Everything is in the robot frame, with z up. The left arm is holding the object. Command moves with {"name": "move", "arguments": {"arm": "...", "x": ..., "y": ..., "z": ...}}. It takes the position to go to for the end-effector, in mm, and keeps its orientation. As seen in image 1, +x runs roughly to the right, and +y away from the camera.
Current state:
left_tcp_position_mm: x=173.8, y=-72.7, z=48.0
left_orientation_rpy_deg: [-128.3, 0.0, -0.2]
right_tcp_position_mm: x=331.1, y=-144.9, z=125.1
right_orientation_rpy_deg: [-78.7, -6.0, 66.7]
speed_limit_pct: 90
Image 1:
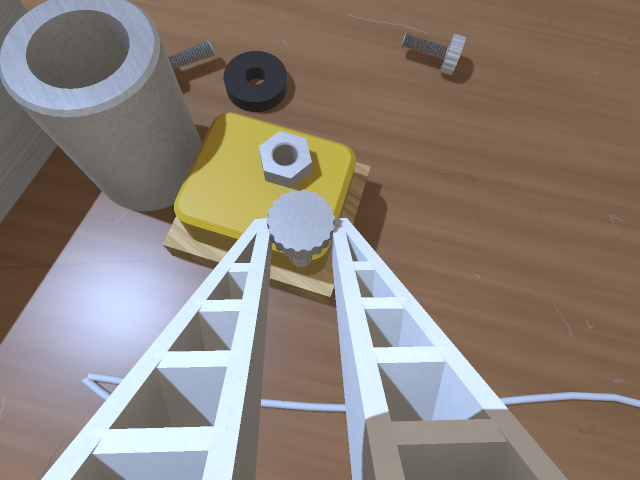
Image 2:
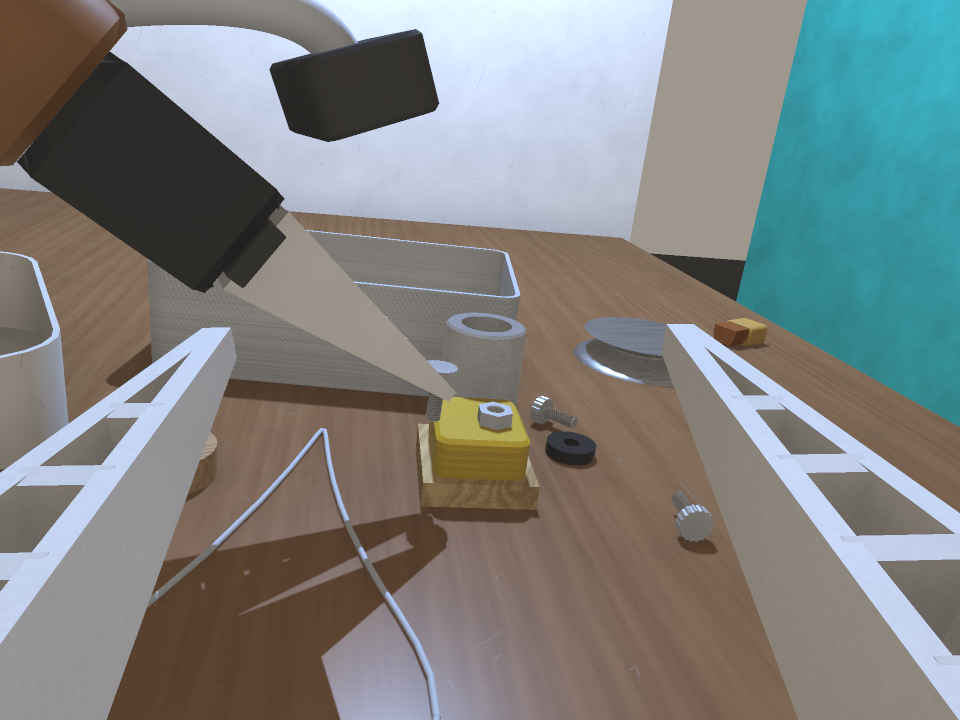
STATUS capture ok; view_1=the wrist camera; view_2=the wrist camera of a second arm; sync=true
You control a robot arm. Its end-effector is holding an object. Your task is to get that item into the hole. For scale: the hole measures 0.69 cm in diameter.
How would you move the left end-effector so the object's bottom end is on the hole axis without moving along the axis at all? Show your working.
Now at x=173.8, y=-72.7, z=48.0
Move by x=-4.1, y=30.4, z=0.0
x: 173.8 - 4.1 = 169.7
y: -72.7 + 30.4 = -42.3
z: 48.0 + 0.0 = 48.0
=> {"name": "move", "arguments": {"arm": "left", "x": 169.7, "y": -42.3, "z": 48.0}}
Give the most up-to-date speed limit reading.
90%
